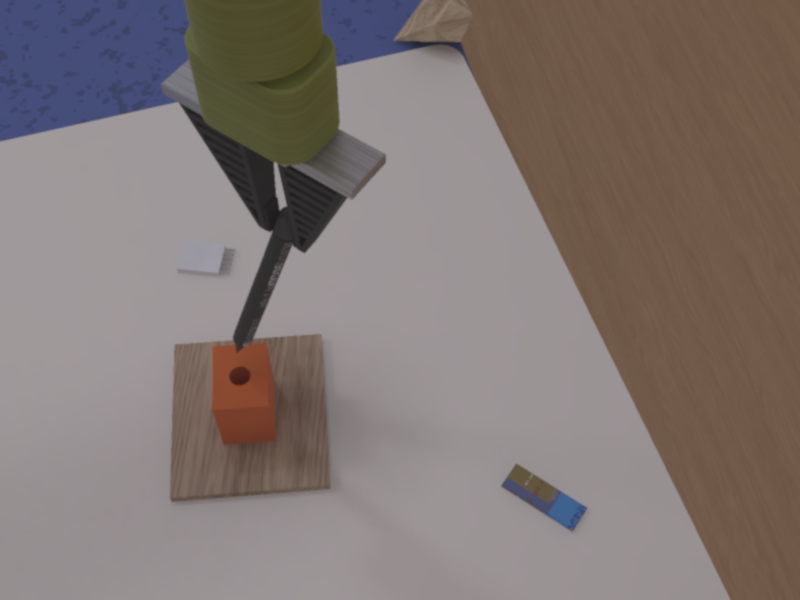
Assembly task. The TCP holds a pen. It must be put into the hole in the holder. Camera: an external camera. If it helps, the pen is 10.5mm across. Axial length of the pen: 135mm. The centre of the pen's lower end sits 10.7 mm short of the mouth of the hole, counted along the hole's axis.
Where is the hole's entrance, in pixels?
(239, 375)

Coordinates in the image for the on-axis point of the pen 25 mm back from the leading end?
(245, 330)

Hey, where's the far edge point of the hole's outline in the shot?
(237, 366)

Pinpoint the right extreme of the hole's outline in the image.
(250, 373)

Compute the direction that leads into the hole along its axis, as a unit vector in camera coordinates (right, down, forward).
[-0.01, 0.54, 0.84]

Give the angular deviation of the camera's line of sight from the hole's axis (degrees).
29 deg

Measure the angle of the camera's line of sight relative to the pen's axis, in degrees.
28 deg

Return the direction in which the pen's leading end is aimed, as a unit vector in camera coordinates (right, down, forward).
[-0.30, 0.47, 0.83]

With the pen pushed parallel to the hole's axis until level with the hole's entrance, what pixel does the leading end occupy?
(239, 361)

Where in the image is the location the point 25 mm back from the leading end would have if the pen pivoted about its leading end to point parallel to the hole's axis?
(231, 327)

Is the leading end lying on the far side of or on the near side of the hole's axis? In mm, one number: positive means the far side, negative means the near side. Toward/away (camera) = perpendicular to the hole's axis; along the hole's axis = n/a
9

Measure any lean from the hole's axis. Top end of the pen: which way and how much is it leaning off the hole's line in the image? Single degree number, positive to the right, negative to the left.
16°

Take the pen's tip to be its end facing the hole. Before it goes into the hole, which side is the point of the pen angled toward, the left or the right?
It's angled toward the left.

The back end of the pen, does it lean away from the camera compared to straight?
No

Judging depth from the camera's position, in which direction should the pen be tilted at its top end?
Away from the camera's position
